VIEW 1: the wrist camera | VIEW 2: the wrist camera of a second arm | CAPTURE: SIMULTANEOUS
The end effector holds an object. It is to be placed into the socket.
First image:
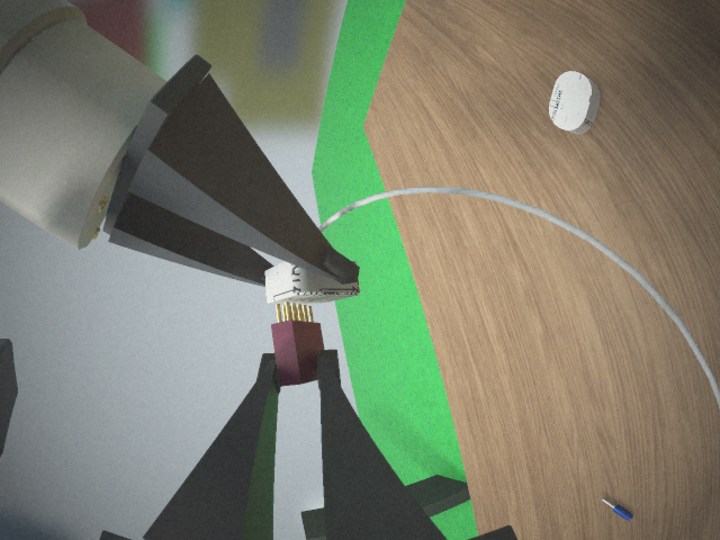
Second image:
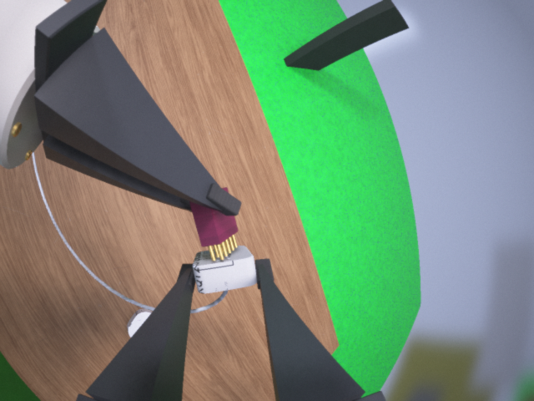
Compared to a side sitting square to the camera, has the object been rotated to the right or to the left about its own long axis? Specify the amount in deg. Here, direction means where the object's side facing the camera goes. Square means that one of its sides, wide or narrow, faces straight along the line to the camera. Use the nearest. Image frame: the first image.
31° left
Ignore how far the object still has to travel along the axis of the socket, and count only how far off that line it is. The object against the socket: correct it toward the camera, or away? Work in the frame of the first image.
away
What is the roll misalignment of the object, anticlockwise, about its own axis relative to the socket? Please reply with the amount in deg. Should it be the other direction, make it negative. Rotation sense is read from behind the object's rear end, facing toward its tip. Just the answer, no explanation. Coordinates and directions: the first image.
-28
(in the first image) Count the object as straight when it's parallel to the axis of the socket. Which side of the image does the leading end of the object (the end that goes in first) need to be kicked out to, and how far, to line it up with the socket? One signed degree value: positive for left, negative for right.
-3°
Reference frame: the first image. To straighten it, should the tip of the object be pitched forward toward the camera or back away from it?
The tip should be pitched forward toward the camera.
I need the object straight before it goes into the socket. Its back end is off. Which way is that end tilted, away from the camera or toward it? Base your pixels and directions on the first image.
Toward the camera.
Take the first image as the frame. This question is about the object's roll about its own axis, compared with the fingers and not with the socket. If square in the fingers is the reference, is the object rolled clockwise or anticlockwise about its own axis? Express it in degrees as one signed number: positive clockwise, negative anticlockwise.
-25
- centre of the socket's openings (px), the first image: (307, 299)
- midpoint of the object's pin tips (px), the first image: (294, 305)
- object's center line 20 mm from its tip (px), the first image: (300, 347)
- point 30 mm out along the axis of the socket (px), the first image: (313, 361)
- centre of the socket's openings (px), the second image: (222, 255)
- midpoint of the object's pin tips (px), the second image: (225, 253)
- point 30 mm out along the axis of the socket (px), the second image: (215, 205)
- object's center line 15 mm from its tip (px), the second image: (218, 228)
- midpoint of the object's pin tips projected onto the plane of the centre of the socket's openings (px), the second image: (226, 257)
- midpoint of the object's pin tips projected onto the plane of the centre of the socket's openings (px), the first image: (294, 300)
